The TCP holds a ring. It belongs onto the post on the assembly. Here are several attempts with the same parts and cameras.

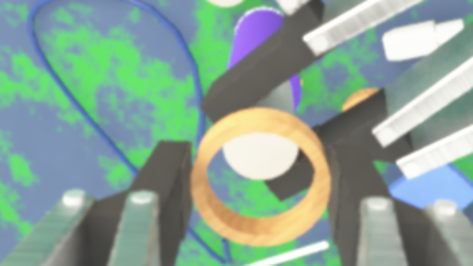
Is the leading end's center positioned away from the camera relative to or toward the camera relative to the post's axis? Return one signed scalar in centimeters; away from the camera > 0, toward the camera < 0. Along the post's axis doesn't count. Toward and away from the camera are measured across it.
0.28

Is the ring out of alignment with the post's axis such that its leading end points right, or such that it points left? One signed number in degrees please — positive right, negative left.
-0.1

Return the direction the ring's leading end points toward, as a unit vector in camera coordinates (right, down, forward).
[0.01, -0.41, 0.91]

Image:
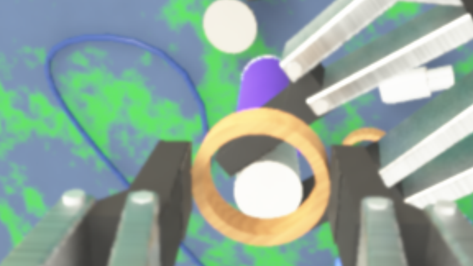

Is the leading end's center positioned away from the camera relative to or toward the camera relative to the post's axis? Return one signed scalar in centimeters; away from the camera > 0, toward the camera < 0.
-2.13

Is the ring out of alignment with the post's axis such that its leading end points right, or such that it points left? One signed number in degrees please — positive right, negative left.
6.1

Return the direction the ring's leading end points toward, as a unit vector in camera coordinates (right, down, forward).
[0.11, -0.42, 0.90]
